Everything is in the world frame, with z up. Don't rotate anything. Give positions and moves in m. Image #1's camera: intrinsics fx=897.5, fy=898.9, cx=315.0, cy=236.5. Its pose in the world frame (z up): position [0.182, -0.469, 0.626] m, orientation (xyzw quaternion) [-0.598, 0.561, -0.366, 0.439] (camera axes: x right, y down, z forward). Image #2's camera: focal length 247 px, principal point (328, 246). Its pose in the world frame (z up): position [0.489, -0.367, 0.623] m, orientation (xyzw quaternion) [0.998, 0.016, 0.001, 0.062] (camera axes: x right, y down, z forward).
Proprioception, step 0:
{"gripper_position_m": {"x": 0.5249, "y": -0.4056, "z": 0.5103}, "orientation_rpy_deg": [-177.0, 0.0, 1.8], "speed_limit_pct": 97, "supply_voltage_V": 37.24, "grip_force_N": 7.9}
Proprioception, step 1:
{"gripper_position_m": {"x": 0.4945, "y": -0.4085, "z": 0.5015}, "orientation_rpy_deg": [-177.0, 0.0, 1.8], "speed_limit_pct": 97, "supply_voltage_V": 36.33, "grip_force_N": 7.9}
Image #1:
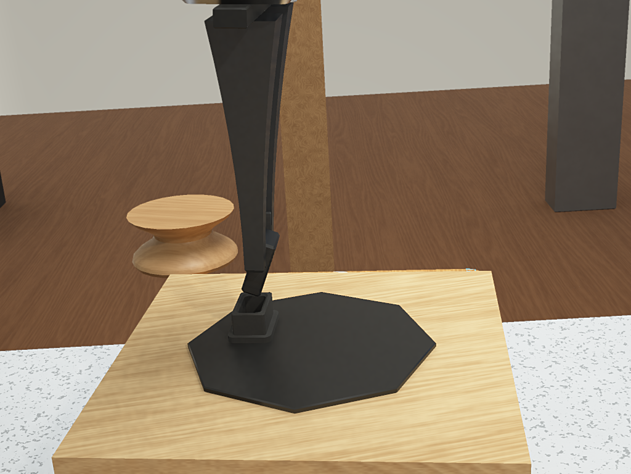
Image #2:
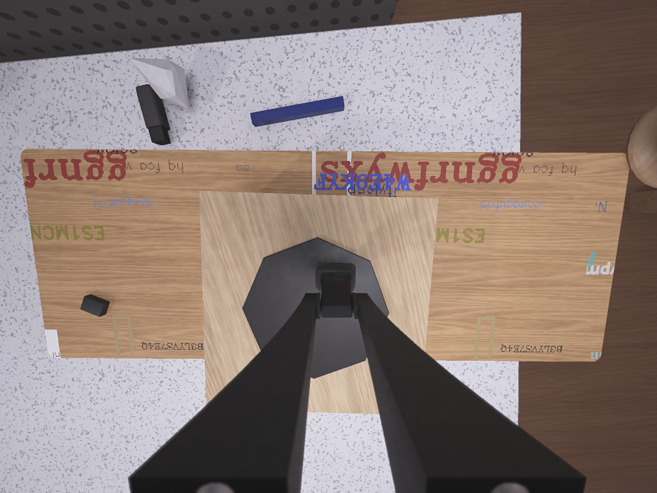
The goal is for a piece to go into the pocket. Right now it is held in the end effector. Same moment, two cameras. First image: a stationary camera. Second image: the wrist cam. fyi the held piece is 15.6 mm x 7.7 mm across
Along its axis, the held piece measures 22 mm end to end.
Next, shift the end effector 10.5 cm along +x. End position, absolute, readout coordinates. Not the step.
{"x": 0.5995, "y": -0.4085, "z": 0.5015}

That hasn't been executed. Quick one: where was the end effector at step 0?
{"x": 0.5249, "y": -0.4056, "z": 0.5103}

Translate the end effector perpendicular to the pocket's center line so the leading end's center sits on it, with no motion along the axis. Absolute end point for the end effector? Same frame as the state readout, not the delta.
{"x": 0.4945, "y": -0.4077, "z": 0.5015}

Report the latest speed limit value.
97%
